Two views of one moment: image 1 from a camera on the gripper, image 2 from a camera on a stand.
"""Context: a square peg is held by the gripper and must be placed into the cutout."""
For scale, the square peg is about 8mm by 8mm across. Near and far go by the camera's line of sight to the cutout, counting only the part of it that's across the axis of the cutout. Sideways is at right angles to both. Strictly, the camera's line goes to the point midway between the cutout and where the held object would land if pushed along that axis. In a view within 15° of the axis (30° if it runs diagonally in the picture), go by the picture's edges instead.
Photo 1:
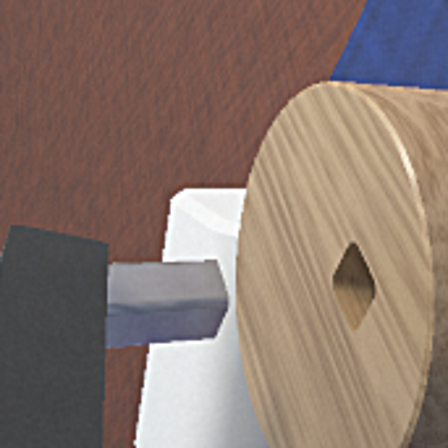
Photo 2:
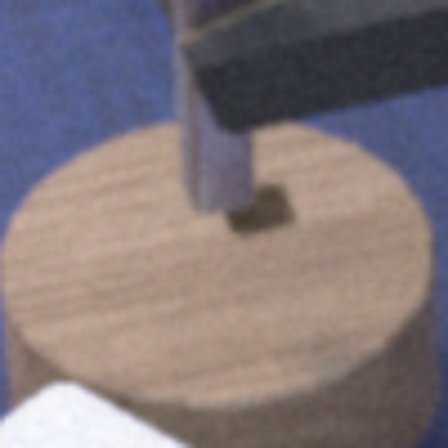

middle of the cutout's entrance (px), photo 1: [353, 285]
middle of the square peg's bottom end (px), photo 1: [214, 298]
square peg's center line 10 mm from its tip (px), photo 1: [147, 302]
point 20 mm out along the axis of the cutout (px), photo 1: [222, 290]
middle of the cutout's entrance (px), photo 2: [258, 209]
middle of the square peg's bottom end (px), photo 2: [218, 190]
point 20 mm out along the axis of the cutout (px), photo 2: [252, 90]
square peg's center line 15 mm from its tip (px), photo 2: [214, 101]
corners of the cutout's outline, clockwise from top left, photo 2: [214, 195], [281, 180], [302, 223], [234, 239]
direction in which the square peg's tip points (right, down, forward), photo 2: [-0.04, 0.76, 0.64]
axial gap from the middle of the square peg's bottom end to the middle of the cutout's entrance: 15 mm
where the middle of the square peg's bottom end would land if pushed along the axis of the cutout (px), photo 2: [223, 277]
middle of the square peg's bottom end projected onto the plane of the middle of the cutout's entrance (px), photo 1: [304, 295]
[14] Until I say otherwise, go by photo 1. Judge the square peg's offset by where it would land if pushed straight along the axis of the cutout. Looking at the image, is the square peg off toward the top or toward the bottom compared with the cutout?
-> It's off toward the bottom of the image.
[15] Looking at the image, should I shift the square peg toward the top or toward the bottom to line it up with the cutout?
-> Shift it toward the top of the image.
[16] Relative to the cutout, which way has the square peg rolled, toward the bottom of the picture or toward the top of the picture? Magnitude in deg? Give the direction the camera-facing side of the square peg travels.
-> 0.0°
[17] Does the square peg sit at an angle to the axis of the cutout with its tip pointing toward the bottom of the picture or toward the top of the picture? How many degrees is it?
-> up, 1.1°
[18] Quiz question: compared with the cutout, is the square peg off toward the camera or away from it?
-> Away from it
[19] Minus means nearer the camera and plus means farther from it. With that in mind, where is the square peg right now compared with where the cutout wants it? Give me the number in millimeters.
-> +14 mm
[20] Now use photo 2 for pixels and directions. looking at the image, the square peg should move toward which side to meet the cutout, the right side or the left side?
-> the right side
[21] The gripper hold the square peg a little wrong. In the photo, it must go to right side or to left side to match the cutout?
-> Right side
